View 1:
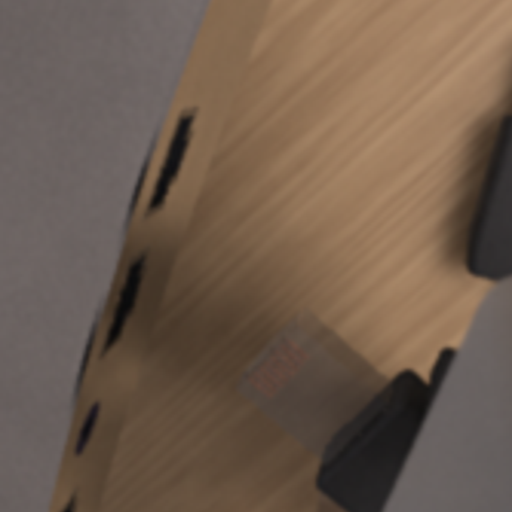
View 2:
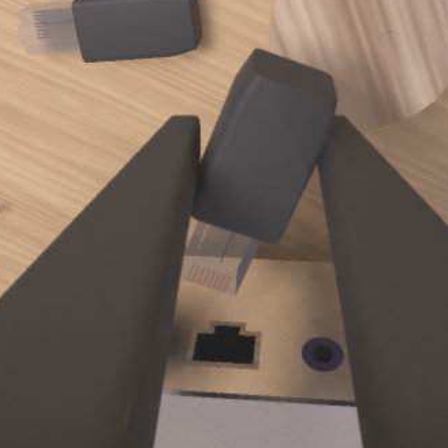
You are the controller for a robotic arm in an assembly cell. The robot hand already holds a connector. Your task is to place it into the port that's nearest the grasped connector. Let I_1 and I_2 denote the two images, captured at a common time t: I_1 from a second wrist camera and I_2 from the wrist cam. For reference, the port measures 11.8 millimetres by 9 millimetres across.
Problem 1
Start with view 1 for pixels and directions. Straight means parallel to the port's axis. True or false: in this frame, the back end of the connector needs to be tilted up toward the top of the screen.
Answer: True

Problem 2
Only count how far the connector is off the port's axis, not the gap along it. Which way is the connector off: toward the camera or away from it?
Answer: Toward the camera, 3.6 mm.

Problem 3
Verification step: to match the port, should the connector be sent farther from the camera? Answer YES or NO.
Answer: YES

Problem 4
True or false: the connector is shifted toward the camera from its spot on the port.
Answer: True

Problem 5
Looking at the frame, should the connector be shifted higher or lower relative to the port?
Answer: Lower

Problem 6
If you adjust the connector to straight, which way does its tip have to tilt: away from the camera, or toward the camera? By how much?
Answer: Away from the camera, 7 degrees

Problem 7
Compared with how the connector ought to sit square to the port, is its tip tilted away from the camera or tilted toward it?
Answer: Toward it
